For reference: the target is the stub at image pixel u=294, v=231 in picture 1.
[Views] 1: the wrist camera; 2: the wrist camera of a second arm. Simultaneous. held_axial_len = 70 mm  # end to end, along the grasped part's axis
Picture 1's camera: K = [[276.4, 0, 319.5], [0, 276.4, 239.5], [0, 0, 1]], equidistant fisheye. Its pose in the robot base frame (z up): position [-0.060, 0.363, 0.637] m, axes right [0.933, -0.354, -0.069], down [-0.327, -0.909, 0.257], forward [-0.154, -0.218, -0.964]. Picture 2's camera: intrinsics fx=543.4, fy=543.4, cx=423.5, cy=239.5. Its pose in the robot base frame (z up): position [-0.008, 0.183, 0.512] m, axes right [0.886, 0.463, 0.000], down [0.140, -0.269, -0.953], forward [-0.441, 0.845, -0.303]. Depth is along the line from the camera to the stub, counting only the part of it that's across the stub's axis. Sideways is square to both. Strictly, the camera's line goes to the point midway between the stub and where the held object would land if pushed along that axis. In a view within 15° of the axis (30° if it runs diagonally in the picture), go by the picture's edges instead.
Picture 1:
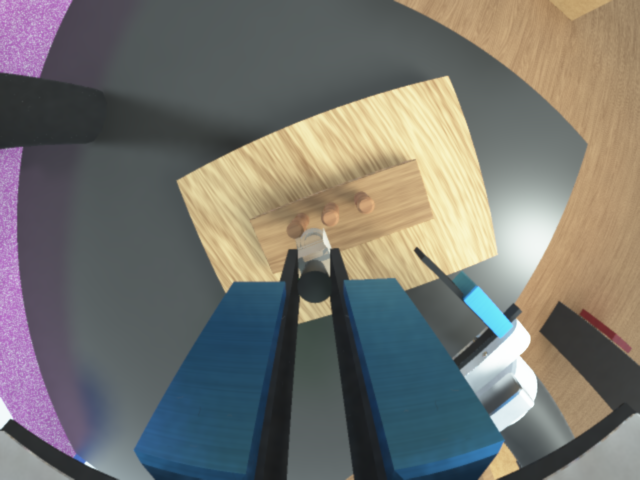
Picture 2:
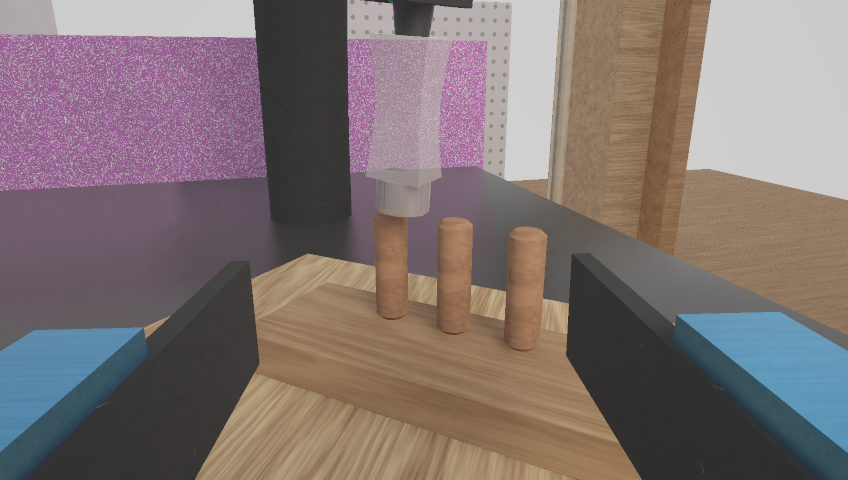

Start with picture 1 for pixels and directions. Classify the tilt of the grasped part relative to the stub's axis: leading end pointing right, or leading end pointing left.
left
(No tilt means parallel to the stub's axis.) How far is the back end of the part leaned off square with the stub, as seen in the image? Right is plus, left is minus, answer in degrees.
5°
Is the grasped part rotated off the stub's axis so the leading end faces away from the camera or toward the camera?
away
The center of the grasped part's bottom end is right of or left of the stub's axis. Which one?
right
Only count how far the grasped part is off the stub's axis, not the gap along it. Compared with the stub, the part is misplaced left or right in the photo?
Right
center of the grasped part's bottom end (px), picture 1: (313, 240)
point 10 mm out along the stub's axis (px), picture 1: (292, 234)
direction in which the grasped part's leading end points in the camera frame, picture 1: [-0.03, -0.25, 0.97]
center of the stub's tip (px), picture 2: (390, 211)
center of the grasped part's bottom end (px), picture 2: (402, 209)
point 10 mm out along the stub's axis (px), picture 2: (389, 182)
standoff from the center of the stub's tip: 4.2 mm
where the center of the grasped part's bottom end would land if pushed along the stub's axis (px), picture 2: (402, 221)
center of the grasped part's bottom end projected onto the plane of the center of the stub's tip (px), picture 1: (314, 239)
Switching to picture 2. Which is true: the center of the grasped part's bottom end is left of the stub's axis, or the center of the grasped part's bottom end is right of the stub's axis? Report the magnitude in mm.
right, 3.9 mm
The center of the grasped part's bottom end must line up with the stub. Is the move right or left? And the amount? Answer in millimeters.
left, 3.9 mm
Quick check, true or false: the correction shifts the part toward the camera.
False
